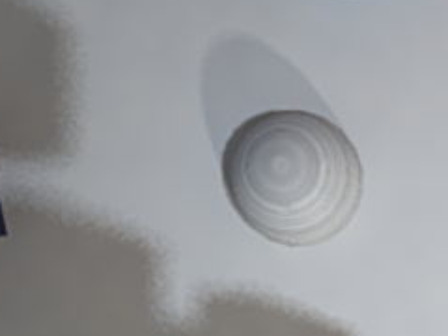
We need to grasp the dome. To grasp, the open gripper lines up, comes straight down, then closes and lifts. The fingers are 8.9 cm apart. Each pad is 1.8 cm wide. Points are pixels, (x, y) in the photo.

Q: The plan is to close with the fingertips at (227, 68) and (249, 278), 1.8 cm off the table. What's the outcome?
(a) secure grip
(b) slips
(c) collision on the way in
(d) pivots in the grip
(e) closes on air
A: b
